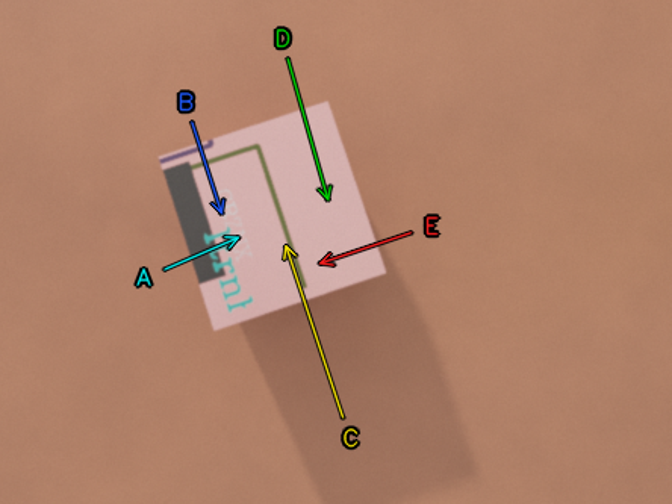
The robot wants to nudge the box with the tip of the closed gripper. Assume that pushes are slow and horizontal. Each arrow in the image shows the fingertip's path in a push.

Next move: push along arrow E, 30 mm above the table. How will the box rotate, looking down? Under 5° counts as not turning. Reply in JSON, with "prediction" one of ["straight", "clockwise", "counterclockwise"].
{"prediction": "clockwise"}
